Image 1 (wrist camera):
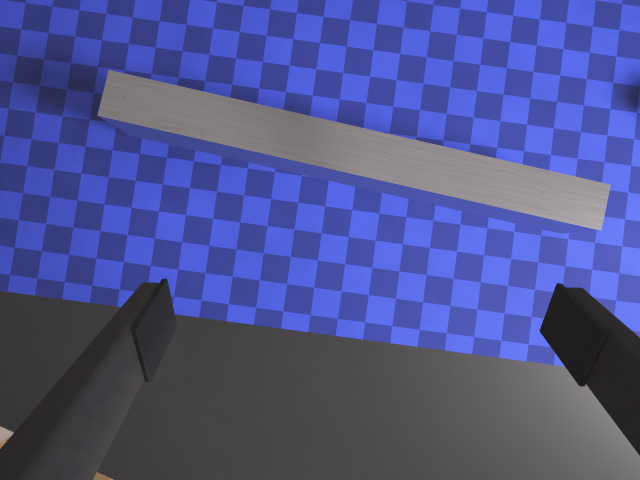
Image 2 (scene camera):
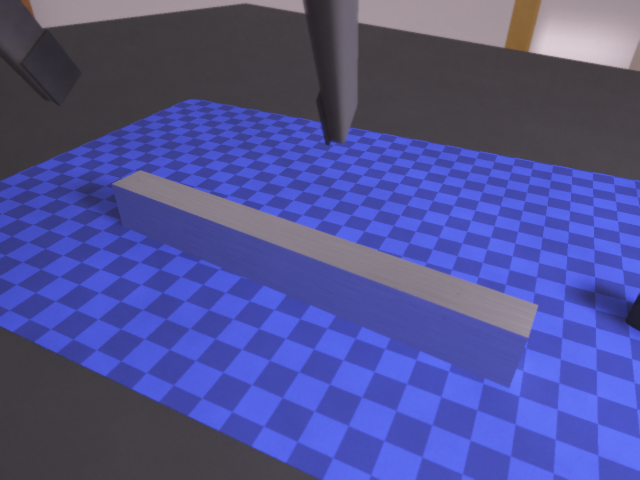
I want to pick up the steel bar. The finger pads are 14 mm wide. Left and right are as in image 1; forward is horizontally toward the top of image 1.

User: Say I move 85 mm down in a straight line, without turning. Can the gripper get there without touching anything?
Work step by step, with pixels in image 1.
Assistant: Path of the gripper's tip: [360, 305] to [339, 279]
Height above the table: 107 mm to 23 mm
Nothing is in the way.
Answer: Yes
